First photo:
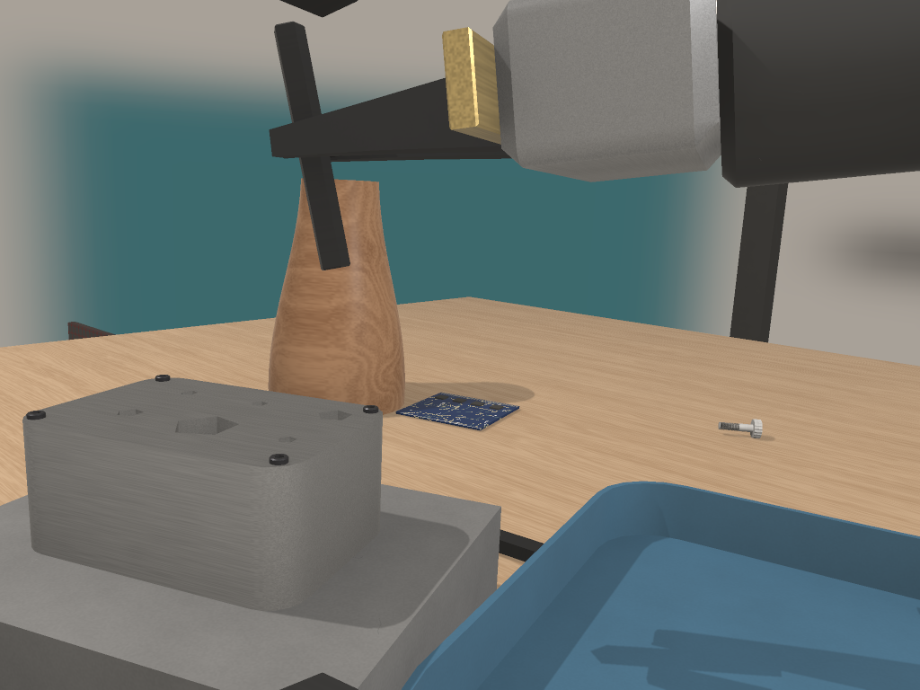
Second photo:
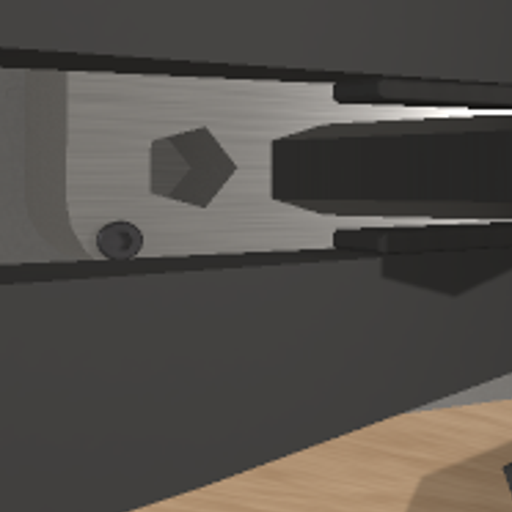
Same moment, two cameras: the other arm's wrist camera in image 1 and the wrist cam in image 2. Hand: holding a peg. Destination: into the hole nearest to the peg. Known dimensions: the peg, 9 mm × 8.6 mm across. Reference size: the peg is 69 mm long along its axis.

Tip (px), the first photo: [335, 268]
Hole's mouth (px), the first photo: [334, 415]
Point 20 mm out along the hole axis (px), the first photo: [335, 351]
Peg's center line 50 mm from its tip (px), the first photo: [301, 96]
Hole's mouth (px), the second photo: [190, 167]
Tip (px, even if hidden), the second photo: [307, 169]
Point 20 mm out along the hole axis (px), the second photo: [232, 167]
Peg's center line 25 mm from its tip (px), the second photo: [469, 167]
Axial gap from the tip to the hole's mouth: 44.9 mm
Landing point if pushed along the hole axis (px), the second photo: [194, 169]
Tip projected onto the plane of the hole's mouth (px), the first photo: [333, 414]

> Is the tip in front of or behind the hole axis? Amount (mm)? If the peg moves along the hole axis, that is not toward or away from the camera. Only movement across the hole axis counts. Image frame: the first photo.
Behind, 0.4 mm

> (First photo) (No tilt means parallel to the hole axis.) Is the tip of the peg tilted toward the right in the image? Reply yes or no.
yes

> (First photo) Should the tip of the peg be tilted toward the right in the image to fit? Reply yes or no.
no

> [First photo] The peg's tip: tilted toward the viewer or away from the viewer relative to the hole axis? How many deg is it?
Toward, 6°
